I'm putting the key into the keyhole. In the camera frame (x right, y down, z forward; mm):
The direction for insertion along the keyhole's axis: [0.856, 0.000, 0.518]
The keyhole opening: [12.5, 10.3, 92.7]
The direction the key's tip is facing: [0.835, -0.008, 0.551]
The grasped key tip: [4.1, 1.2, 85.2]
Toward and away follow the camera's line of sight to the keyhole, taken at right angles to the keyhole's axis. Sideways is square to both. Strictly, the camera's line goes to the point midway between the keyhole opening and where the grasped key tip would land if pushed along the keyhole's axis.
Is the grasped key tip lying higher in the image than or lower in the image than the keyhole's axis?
Higher
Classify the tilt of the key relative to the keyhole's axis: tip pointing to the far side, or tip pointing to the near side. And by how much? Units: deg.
Far side, 2°
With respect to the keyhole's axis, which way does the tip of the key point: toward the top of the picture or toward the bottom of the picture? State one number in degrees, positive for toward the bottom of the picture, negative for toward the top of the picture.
-1
